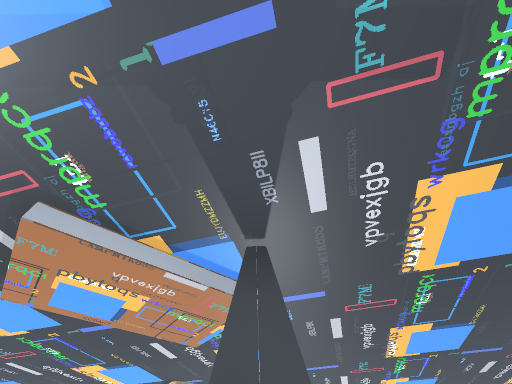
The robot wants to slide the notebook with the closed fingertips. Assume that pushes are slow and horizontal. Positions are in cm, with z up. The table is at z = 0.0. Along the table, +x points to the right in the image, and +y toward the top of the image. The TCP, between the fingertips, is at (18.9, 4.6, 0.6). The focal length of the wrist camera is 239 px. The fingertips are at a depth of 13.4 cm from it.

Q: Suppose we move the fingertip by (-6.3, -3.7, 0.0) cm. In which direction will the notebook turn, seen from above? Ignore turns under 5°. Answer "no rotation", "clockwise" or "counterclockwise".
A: no rotation

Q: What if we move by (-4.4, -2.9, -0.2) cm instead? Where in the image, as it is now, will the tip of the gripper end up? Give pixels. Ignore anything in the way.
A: (188, 277)

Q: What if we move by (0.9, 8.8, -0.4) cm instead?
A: (283, 79)
